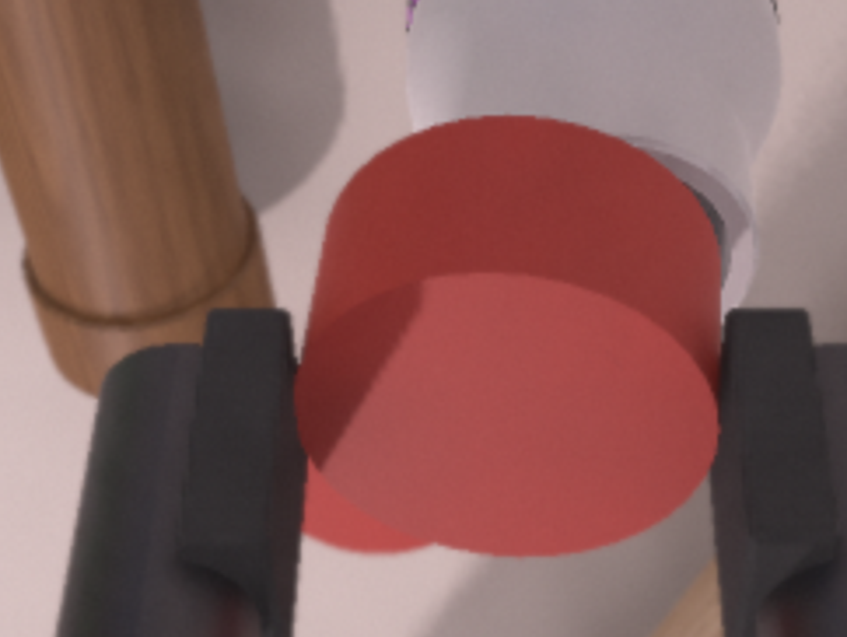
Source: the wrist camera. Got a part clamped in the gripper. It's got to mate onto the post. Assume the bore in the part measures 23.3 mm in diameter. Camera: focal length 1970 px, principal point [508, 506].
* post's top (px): [601, 262]
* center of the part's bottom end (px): [521, 267]
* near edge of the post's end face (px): [600, 144]
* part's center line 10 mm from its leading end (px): [509, 377]
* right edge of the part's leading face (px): [720, 273]
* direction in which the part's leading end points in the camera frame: [0.08, -0.78, 0.63]
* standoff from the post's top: 2.5 mm
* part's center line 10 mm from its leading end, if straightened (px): [522, 377]
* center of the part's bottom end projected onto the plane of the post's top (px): [521, 242]
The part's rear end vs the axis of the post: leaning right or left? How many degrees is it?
5° left
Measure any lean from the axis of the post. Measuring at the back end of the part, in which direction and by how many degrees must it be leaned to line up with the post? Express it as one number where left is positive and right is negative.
-5°
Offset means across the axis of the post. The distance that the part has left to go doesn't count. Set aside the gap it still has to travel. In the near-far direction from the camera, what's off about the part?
It's too near the camera.
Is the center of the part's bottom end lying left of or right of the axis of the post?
left
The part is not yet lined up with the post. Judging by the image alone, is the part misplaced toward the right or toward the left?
Toward the left
